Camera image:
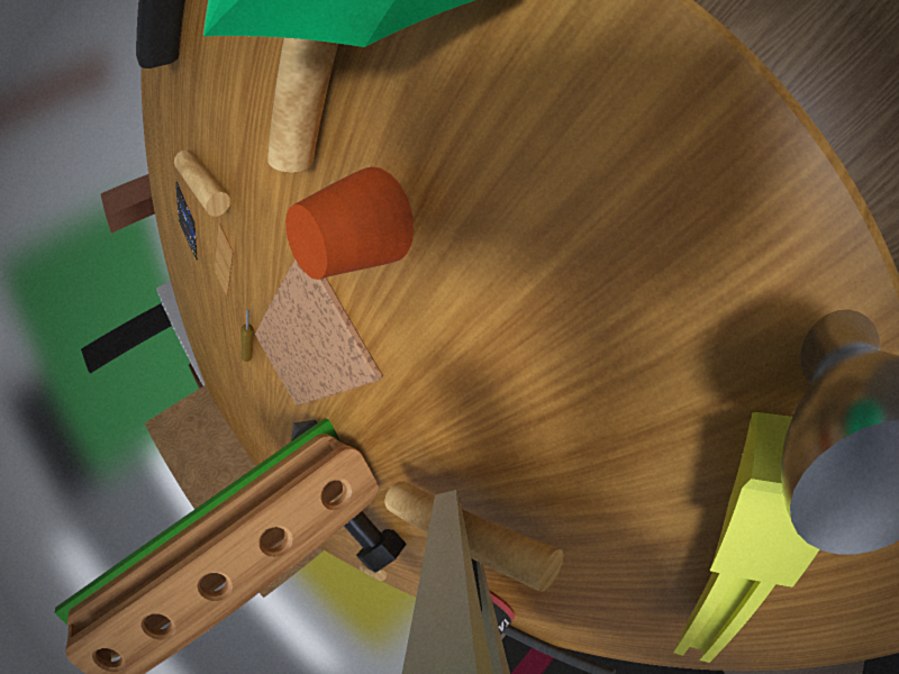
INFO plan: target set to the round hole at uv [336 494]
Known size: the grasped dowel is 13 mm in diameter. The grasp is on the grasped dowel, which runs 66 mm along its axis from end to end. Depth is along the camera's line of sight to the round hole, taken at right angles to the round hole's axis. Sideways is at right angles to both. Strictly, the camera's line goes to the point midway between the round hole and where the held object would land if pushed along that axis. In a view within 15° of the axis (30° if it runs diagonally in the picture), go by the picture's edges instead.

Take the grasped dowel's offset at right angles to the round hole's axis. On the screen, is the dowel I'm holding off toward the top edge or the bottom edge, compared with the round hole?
top
